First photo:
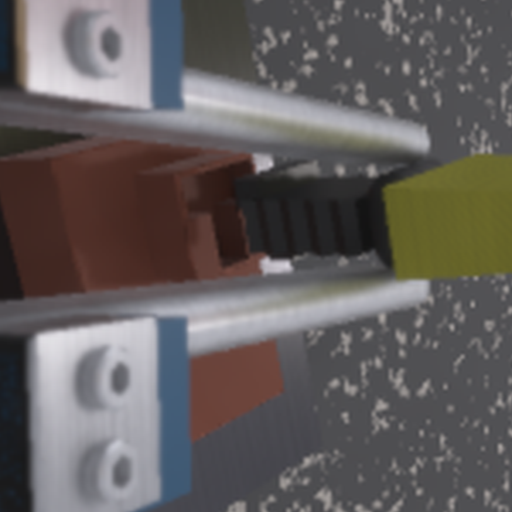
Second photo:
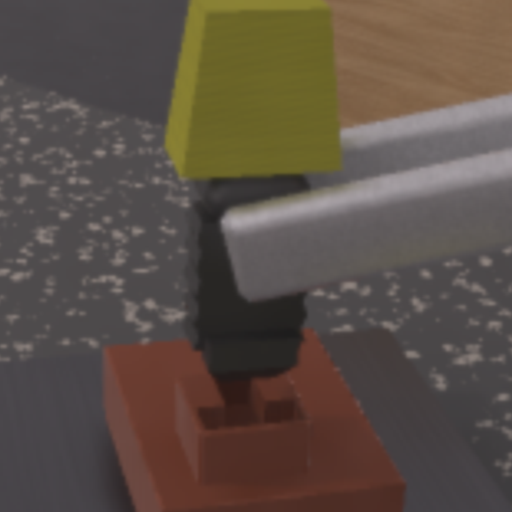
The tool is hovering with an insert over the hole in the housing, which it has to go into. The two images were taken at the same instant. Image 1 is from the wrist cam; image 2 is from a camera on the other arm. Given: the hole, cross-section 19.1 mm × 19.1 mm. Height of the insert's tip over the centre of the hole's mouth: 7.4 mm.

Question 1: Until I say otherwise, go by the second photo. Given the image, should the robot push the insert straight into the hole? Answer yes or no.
Yes. It's lined up and straight, so guide it straight in.
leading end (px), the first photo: [256, 213]
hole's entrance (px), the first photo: [226, 216]
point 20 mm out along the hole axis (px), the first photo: [305, 216]
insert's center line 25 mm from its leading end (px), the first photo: [359, 214]
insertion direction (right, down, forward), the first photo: [-0.84, -0.05, 0.54]
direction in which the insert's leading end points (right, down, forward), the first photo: [-0.83, -0.06, 0.55]
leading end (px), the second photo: [241, 366]
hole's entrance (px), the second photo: [243, 398]
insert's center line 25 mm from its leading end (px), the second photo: [247, 246]
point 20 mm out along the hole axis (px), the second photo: [246, 305]
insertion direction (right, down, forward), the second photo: [-0.06, 0.93, 0.37]
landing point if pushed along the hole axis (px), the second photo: [240, 400]
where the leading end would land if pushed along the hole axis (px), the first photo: [228, 213]
